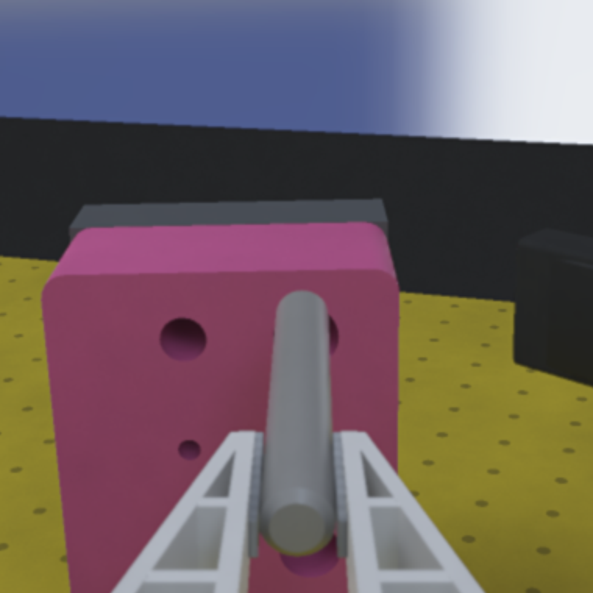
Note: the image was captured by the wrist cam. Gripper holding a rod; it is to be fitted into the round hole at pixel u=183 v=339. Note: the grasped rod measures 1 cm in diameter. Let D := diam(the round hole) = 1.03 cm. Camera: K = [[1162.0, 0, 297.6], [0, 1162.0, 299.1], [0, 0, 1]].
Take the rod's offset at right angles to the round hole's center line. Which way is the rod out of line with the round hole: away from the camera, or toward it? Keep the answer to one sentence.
It is out of line toward the camera.
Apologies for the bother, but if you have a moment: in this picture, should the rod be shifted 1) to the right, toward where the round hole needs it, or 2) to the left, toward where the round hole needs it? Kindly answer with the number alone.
2
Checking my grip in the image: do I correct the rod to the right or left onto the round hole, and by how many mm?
Left, 23.4 mm
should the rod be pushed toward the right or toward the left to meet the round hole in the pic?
toward the left
